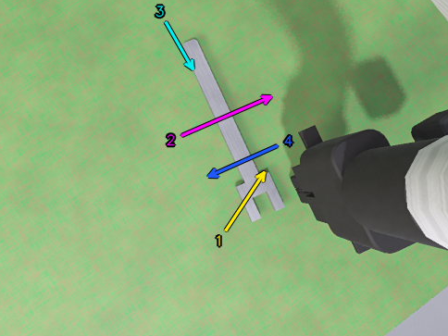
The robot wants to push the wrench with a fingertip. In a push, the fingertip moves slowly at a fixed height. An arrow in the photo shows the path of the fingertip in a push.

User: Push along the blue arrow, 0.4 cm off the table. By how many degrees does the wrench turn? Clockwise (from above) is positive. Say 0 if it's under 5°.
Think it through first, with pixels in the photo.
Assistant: The push goes from [276, 146] to [209, 176].
In the photo, it goes mostly left.
The center of mass is at [230, 133].
The push's line passes below the center of mass.
Pushing left, below the center of mass, turns it clockwise.
Answer: 29
